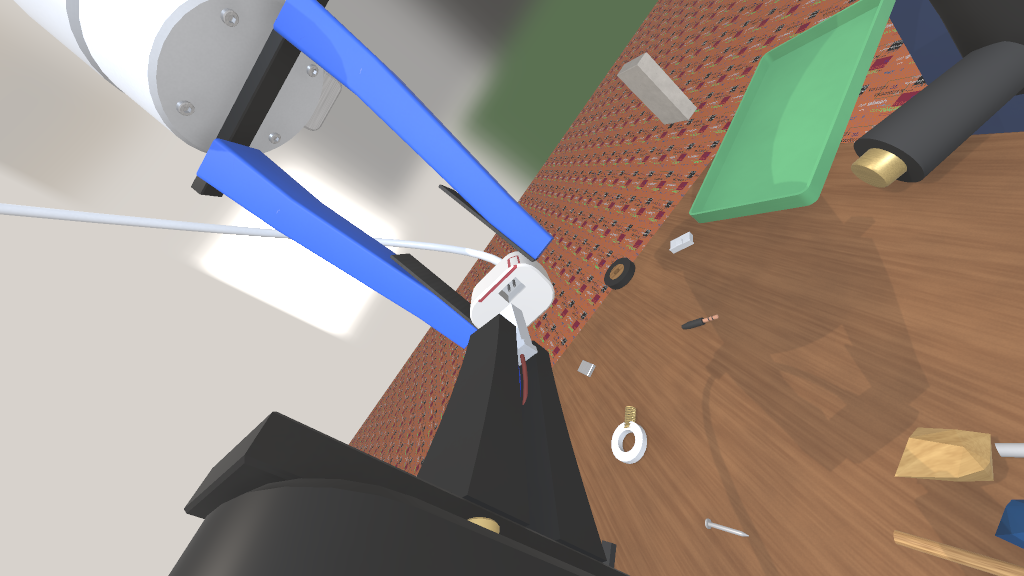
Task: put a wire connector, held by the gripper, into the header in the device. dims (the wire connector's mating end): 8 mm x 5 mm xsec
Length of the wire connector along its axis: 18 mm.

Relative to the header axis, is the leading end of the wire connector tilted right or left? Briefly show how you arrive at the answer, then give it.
Leading end at (507, 314)
10 mm back along its center line: (513, 336)
If it were straight, that would be at (508, 328)
The difference has a component of 3.5 px right
At about 3.43 px/mm, that's 3.5 / 3.43 = 1.0 mm
Its back end leans asin(1.0 / 10) = 6° that way, so its leading end points left
Answer: left

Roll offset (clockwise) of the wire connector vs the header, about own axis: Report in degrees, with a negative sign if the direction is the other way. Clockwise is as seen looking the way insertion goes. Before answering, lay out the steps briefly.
Across its leading end, its midline runs from (498, 321) to (516, 306)
Matched to the header, that would run from (498, 321) to (516, 306)
So it's rolled about 0°
Answer: 0

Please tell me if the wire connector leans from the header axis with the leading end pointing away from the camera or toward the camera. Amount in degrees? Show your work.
If it were straight, the wire connector would be seen about 25° from end-on
It's seen about 43° from end-on
Its back end leans 43 - 25 = 18° away from the camera, so its leading end points toward the camera
Answer: 18° toward

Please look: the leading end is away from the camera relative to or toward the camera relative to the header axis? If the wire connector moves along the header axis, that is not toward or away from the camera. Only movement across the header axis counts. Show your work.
Leading end at (507, 314), header at (512, 290)
Gap along the axis ≈ 9.4 mm
Pushed straight in, it lands at (506, 302)
Its miss has a component of 11.3 px away from the camera
Scale that way ≈ 2.74 px/mm
Offset = 11.3 / 2.74 = 4.1 mm
Answer: away

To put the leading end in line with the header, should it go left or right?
right

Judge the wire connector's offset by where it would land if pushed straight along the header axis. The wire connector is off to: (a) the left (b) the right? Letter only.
a
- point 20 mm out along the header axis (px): (515, 315)
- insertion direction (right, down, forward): [-0.06, -0.34, 0.94]
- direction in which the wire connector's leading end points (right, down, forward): [-0.19, -0.60, 0.78]
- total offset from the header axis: 4.9 mm
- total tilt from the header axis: 19°
